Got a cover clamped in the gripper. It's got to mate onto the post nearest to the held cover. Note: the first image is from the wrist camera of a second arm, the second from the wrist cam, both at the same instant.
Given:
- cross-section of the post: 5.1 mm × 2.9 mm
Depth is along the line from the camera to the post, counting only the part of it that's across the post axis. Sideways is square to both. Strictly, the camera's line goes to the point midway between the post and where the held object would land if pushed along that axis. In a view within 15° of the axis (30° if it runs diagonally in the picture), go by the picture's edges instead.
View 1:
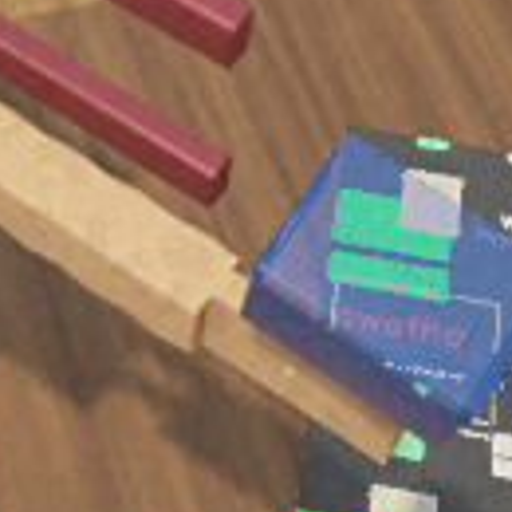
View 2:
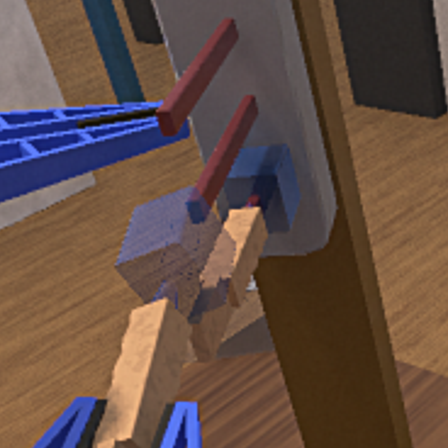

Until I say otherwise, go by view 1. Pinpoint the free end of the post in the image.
(220, 182)
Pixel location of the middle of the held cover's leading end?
(289, 226)
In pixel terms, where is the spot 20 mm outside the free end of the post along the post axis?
(435, 316)
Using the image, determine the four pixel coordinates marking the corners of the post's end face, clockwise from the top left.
(232, 153), (227, 188), (207, 211), (212, 177)
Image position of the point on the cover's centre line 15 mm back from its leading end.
(452, 334)
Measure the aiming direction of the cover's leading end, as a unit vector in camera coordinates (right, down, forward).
[-0.81, -0.53, 0.24]
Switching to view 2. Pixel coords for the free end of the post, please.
(195, 212)
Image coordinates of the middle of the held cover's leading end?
(186, 227)
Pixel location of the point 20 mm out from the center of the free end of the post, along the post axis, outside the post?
(170, 259)
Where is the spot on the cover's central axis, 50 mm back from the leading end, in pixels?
(140, 402)
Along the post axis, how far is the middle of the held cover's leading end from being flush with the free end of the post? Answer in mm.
7 mm
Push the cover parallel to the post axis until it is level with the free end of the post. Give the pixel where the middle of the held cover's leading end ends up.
(194, 212)
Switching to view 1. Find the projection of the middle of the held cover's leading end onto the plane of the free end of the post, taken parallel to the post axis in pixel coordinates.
(219, 182)
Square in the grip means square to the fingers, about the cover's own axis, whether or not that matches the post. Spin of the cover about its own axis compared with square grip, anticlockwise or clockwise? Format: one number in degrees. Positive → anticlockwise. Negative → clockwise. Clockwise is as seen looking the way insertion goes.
+26
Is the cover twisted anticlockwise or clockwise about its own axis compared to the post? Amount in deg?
Anticlockwise, 15 deg
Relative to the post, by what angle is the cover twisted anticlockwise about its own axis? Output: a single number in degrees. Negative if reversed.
+15
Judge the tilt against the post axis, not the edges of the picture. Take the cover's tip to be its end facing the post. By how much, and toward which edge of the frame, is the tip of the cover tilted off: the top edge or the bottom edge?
2° toward the top edge
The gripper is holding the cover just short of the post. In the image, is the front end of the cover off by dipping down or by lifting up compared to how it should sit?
up
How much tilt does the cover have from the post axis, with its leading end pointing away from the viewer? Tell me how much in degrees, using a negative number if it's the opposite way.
-8
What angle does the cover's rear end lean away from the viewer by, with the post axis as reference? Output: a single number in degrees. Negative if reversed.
+8
